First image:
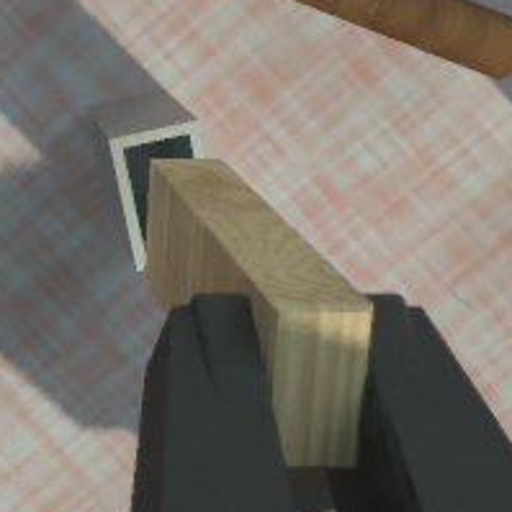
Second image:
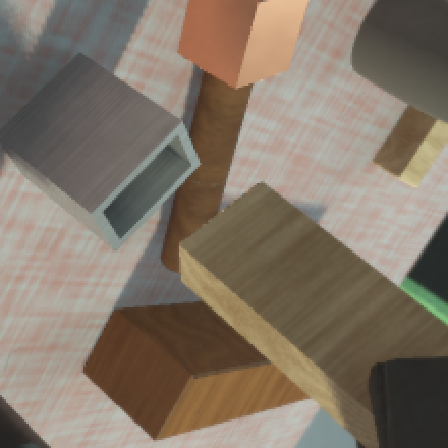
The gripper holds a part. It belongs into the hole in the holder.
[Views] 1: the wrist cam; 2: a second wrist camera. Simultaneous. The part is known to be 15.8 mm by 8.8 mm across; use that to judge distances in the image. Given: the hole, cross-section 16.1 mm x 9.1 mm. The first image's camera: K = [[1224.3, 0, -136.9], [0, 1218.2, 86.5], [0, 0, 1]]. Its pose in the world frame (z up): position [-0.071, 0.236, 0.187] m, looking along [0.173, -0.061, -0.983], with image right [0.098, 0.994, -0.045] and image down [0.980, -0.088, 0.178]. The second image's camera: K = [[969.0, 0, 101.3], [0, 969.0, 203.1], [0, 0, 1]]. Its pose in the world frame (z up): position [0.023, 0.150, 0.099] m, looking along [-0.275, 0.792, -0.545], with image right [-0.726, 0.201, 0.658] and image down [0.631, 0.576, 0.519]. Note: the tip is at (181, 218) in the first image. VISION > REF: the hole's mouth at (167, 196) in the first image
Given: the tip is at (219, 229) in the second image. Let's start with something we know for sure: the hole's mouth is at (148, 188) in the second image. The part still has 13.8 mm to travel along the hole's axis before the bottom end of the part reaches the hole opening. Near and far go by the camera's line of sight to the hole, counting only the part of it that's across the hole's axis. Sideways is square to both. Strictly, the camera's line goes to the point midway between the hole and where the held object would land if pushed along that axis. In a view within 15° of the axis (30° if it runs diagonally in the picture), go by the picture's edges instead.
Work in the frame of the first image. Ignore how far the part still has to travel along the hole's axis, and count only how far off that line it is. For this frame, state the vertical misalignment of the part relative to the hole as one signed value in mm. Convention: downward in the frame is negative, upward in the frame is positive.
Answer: +0.9 mm
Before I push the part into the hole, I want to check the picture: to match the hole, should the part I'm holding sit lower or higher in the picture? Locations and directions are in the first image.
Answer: lower
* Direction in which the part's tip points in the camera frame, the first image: [0.00, -0.22, 0.98]
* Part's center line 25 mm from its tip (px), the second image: (355, 343)
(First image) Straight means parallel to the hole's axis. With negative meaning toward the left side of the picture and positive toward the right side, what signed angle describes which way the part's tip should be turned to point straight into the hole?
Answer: +3°
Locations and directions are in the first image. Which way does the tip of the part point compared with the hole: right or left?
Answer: Left
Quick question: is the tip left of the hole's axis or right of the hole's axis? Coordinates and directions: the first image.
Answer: Left
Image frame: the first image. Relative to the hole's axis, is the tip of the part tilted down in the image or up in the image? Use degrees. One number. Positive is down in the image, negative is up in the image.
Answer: -2
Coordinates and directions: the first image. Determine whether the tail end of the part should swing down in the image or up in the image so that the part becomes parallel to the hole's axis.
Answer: Up
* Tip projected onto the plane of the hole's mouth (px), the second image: (152, 180)
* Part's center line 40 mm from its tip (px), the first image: (289, 355)
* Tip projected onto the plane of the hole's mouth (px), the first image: (160, 189)
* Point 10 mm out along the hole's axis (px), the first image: (182, 217)
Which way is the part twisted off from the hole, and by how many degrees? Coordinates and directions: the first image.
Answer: Clockwise, 14°
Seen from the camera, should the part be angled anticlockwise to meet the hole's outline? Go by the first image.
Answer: Yes
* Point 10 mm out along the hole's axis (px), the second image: (195, 223)
